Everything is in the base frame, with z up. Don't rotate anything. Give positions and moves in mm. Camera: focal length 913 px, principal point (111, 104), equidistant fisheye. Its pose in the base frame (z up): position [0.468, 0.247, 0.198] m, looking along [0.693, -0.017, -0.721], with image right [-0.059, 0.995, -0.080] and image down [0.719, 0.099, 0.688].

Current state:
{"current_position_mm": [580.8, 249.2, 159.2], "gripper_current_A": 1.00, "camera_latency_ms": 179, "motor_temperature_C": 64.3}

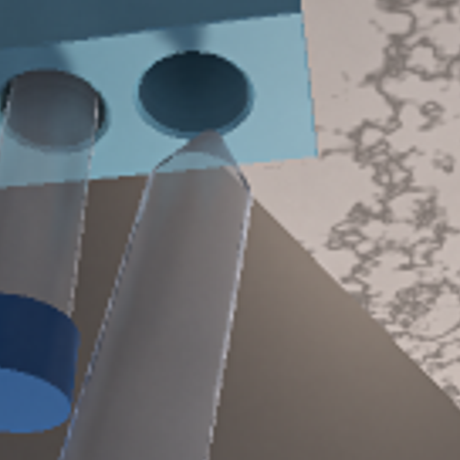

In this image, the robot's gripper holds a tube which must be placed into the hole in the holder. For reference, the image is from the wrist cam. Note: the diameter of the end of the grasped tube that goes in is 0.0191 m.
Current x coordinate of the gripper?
580.8 mm

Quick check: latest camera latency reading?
179 ms

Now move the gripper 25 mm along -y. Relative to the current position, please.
[0.0, -25.0, 0.0]
